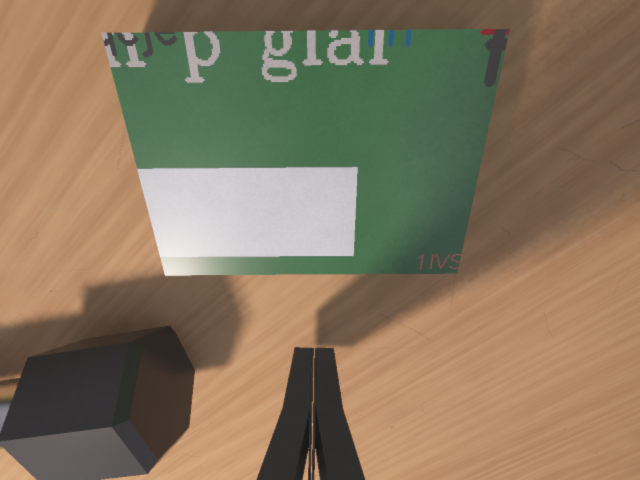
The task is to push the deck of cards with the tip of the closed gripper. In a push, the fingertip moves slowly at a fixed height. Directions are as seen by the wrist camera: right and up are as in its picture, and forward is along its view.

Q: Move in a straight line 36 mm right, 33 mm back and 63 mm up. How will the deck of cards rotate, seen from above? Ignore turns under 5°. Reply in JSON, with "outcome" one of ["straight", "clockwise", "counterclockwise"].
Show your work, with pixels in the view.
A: The push goes from (313, 365) to (439, 187).
In the view, it goes mostly up.
The center of mass is at (309, 163).
The push's line passes right of the center of mass.
Pushing up, right of the center of mass, turns it counterclockwise.
Answer: {"outcome": "counterclockwise"}

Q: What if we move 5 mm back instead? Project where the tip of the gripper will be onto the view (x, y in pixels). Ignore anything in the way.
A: (313, 371)
